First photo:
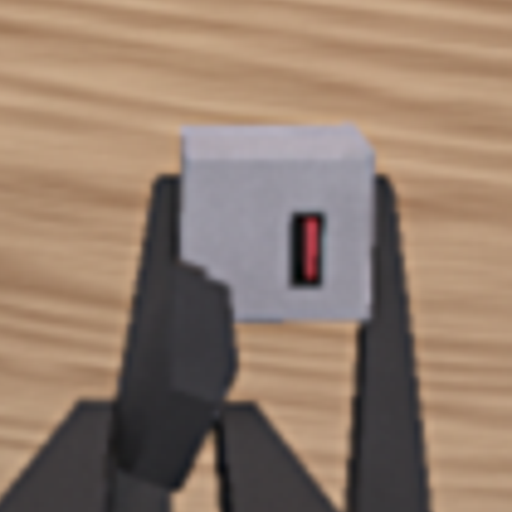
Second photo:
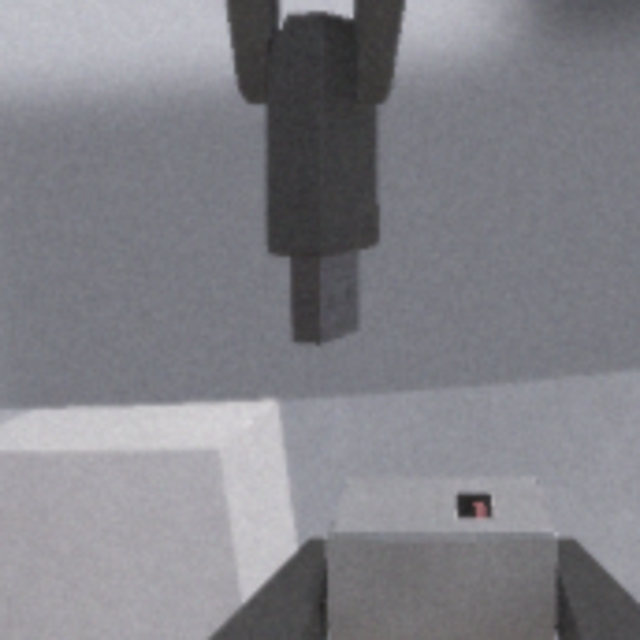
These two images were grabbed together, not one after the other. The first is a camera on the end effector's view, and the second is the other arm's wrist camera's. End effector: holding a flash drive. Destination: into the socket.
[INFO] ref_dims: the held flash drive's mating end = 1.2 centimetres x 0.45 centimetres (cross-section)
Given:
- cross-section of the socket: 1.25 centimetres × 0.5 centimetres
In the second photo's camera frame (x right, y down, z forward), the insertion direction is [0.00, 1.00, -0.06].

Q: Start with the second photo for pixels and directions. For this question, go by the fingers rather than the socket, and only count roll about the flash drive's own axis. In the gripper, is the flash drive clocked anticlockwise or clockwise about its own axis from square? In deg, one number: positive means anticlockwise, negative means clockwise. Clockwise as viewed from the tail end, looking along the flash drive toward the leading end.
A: -21
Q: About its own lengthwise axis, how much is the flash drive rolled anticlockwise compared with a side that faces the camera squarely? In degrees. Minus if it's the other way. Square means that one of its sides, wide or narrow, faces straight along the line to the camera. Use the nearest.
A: -28
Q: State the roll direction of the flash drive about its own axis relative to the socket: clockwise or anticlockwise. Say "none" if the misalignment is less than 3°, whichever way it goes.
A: Clockwise
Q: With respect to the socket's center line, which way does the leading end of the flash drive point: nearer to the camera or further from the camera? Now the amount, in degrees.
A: 3° further
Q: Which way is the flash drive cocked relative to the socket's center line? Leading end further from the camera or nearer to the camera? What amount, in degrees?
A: 3° further
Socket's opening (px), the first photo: [306, 250]
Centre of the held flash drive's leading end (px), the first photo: [175, 299]
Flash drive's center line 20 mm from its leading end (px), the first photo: [175, 355]
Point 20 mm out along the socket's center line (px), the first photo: [320, 288]
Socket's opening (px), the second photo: [474, 506]
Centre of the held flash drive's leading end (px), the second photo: [326, 336]
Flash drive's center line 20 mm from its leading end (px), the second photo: [324, 192]
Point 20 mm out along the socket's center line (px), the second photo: [474, 369]
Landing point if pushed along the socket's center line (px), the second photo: [328, 505]
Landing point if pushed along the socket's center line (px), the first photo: [175, 251]
